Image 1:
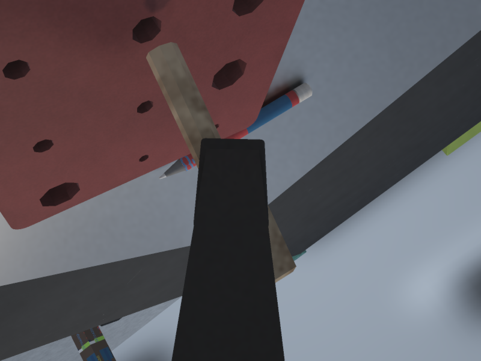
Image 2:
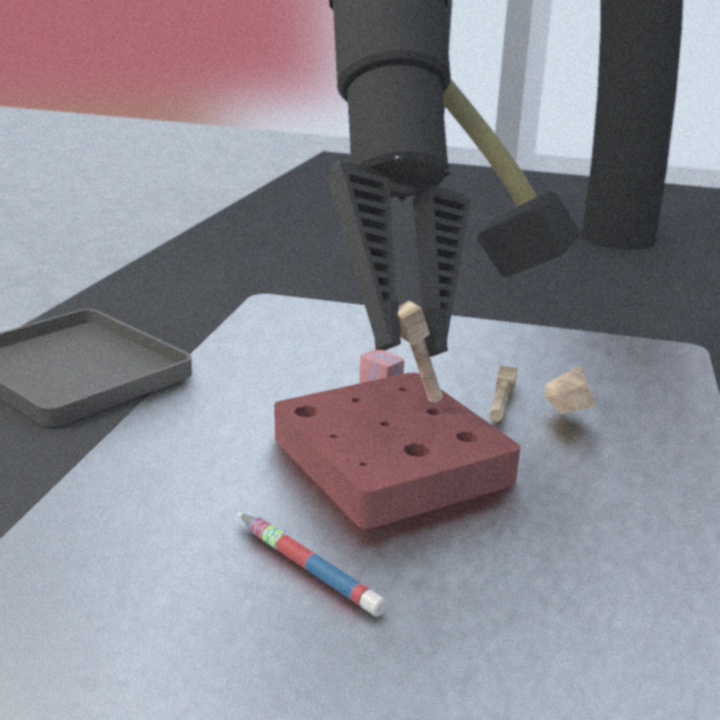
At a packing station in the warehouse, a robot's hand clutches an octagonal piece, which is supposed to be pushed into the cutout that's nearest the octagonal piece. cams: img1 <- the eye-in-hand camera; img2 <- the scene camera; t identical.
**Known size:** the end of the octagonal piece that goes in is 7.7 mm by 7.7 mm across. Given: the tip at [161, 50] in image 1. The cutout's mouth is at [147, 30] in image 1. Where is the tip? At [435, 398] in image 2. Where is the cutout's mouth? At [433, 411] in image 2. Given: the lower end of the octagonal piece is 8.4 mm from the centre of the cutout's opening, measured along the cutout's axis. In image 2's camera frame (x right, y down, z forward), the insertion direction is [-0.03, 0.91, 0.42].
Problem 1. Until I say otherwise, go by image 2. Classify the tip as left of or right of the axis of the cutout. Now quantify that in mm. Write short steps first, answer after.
Tip at [435, 398], cutout at [433, 411]
Gap along the axis ≈ 8.4 mm
Pushed straight in, it lands at [434, 411]
Its miss has a component of 1.2 px right
Scale that way ≈ 1.74 px/mm
Offset = 1.2 / 1.74 = 0.7 mm
=> right, 0.7 mm
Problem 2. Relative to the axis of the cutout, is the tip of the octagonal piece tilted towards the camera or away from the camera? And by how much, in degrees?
away, 13 deg
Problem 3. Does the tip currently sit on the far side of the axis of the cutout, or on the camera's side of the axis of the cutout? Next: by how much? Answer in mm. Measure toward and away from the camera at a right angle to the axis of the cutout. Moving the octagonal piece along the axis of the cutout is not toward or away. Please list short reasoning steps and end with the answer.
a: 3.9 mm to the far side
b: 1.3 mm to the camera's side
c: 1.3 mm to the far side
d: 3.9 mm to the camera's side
Image 2: tip at [435, 398], cutout at [433, 411]
Image 1: tip at [161, 50], cutout at [147, 30]
Let g be the gap along the axis, d the offset away from image 2's camera, and s the offset to the right in image 2
s ≈ 0.7 mm
In image 2 it looks 8.1 mm out along the axis: 0.89 g + 0.46 d = 8.1
In image 1 it looks 5.7 mm out along the axis: 0.78 g - 0.55 d - 0.29 s = 5.7
Solving: g = 8.5 mm, d = 1.3 mm
=> c
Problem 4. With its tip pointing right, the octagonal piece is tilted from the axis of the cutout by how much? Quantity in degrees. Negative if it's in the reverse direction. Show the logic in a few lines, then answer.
Tip at [435, 398]
50 mm back along its center line: [412, 327]
If it were straight, that would be at [441, 316]
The difference has a component of 28.1 px left
At about 1.83 px/mm, that's 28.1 / 1.83 = 15.4 mm
Its rear end leans asin(15.4 / 50) = 18° that way, so its tip points right
=> 18
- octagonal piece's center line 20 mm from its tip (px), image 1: [195, 124]
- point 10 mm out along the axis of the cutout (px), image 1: [166, 57]
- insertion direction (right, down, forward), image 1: [-0.54, -0.79, 0.29]
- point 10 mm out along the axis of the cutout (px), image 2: [434, 396]
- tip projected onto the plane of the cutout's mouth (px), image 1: [144, 26]
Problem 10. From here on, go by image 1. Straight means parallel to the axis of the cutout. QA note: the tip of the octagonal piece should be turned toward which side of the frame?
Left
